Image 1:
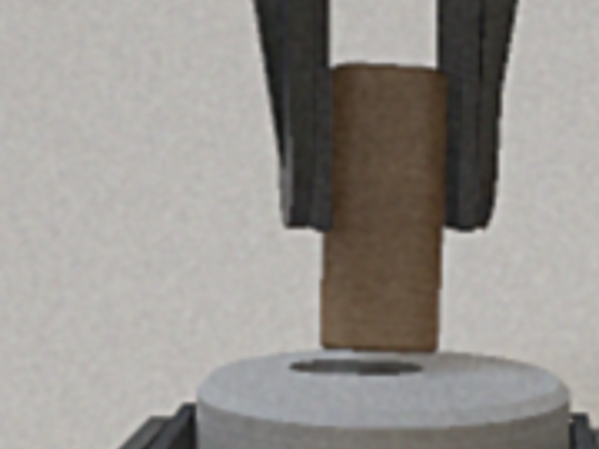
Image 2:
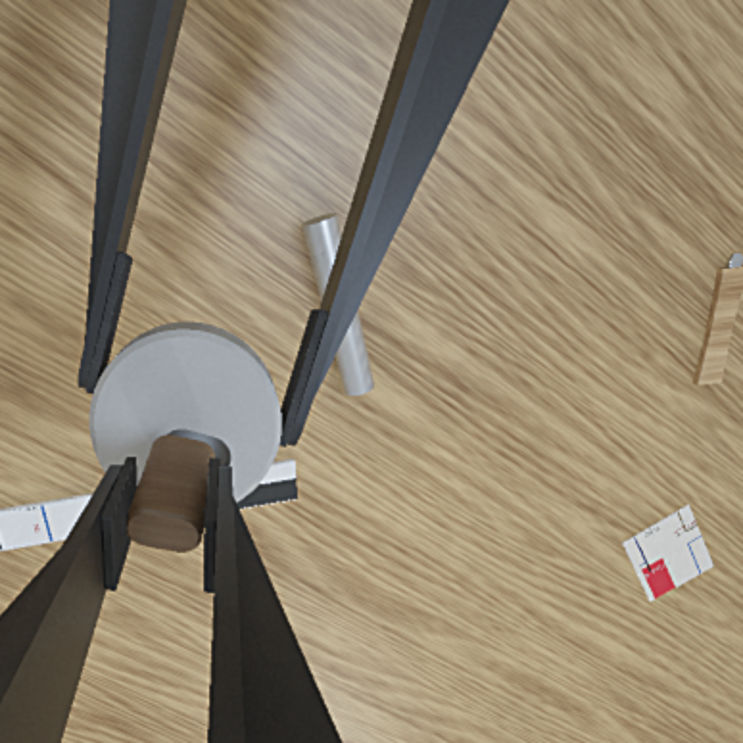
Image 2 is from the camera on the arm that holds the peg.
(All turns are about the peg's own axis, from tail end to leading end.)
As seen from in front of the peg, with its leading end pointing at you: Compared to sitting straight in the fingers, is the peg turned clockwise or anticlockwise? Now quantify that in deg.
9° anticlockwise
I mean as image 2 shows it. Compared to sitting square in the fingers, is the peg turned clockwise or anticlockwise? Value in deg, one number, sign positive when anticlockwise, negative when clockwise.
-9
